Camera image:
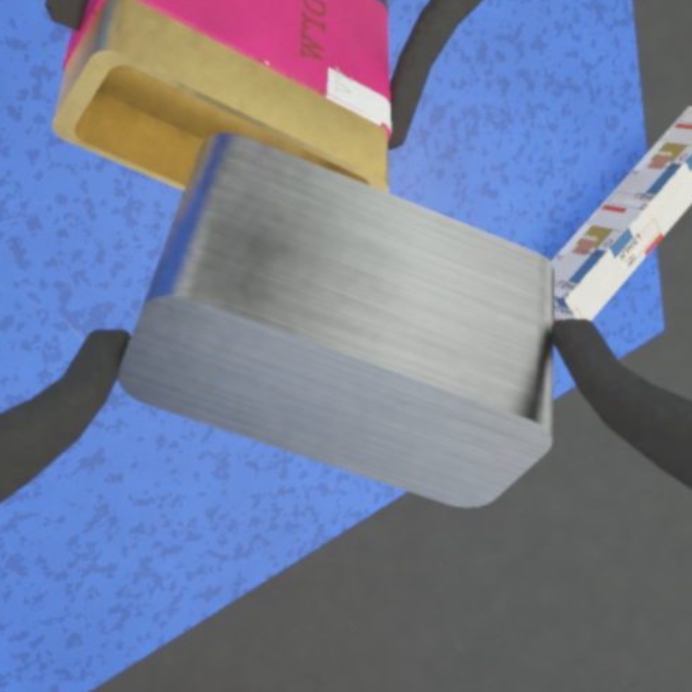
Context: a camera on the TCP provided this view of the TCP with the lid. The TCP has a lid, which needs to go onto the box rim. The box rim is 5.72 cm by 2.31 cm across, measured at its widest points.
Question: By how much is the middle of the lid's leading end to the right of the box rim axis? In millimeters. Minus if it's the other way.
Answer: +24
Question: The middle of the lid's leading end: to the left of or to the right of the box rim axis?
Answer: Right
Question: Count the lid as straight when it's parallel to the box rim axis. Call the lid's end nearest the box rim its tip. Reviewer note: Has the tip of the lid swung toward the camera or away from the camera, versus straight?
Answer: The tip has swung 5° away from the camera.
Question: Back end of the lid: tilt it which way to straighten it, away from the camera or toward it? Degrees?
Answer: Away from the camera, 5°
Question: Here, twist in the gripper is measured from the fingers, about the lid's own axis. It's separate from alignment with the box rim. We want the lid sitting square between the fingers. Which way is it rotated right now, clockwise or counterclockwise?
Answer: Right now it's rotated clockwise, by 22°.
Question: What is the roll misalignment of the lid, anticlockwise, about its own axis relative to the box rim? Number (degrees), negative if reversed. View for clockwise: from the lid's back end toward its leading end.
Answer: +13
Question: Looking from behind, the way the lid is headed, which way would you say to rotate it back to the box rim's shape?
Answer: Clockwise.
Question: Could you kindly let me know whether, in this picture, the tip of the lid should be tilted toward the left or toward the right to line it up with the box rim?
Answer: The tip should be tilted toward the left.
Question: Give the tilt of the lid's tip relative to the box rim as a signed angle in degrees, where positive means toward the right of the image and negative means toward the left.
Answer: +8°
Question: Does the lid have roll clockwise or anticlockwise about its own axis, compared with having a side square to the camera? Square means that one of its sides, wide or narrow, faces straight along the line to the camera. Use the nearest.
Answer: Clockwise
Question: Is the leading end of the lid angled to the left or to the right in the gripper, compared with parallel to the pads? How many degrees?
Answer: 9 degrees right
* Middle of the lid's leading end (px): [363, 249]
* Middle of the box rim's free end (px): [227, 160]
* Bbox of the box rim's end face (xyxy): [46, 43, 396, 252]
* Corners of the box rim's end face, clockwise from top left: [99, 43], [396, 186], [327, 252], [46, 132]
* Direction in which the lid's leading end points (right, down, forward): [0.13, -0.77, 0.63]
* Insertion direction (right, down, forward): [0.00, -0.83, 0.55]
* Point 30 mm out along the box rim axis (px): [213, 298]
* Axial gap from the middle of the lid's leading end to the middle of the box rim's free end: 18 mm
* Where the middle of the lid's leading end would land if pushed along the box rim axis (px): [363, 169]
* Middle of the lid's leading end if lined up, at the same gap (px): [219, 240]
